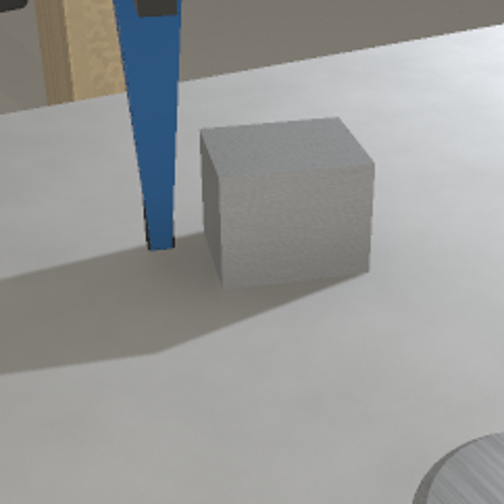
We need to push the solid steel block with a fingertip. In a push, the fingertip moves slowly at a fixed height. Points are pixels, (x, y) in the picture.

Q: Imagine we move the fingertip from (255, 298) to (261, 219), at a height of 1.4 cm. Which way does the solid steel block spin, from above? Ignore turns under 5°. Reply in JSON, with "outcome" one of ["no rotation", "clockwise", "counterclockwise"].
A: {"outcome": "clockwise"}
